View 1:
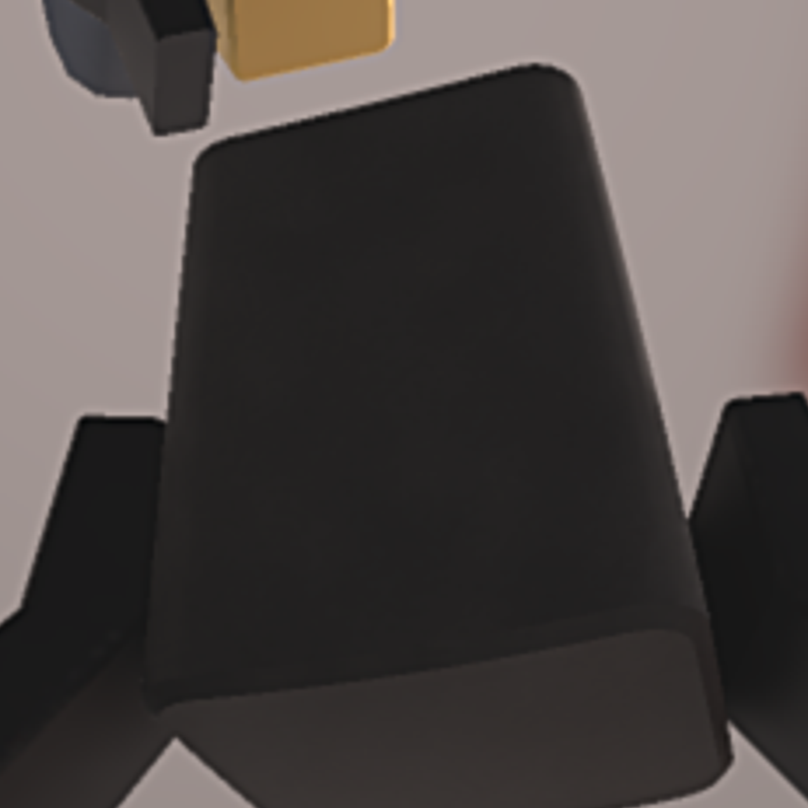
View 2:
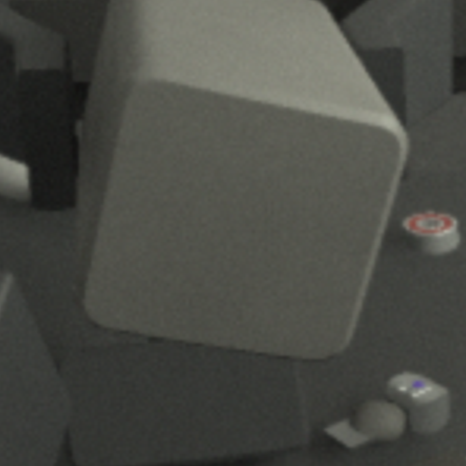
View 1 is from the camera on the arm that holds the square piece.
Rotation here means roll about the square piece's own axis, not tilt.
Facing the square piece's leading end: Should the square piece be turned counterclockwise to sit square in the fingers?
yes
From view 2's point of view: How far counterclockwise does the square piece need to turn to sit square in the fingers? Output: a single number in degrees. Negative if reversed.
17
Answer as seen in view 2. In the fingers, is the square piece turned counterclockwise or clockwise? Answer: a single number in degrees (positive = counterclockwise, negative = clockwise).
-17
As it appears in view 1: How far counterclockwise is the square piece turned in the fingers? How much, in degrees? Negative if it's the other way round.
17
